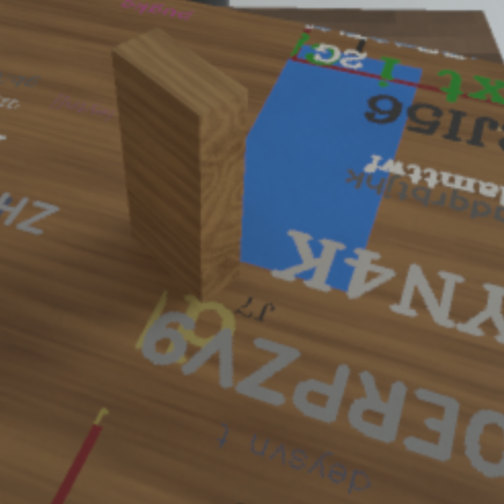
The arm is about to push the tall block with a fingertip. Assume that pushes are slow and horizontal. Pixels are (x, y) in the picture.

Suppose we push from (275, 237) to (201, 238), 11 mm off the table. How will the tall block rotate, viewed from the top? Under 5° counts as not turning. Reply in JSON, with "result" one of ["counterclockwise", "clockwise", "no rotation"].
{"result": "clockwise"}
